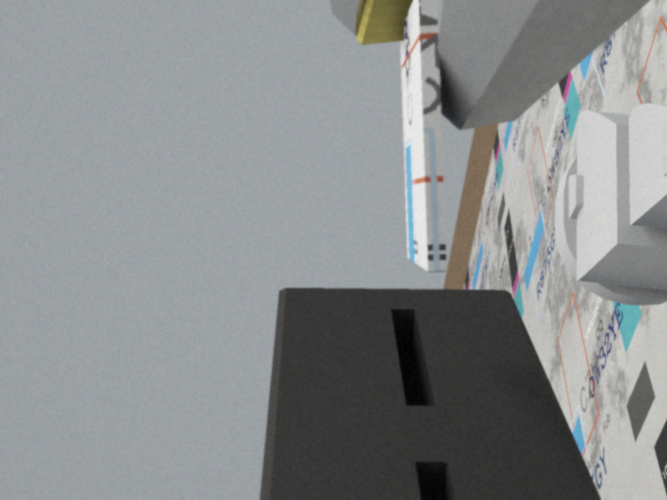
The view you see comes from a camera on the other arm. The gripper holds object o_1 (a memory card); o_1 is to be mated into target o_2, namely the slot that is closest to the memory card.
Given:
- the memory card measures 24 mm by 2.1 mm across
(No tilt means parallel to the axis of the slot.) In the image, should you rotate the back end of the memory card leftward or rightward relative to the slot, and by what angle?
Rightward, 4.9°
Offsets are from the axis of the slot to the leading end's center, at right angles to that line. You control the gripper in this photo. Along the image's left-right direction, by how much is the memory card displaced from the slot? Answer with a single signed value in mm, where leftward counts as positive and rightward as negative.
-1.3 mm
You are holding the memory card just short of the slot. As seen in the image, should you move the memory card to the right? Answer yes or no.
No
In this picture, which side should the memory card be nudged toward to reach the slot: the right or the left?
It should be nudged toward the left.
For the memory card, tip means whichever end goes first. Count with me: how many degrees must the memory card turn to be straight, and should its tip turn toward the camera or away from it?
21.2 degrees, away from the camera.
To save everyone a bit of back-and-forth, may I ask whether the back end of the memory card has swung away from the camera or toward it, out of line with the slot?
Away
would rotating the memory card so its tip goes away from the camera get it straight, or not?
yes
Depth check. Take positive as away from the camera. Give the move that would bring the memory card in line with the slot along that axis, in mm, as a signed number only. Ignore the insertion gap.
+8.1
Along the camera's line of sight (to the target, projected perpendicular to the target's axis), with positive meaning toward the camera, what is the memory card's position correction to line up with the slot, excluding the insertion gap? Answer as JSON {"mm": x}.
{"mm": -8.1}
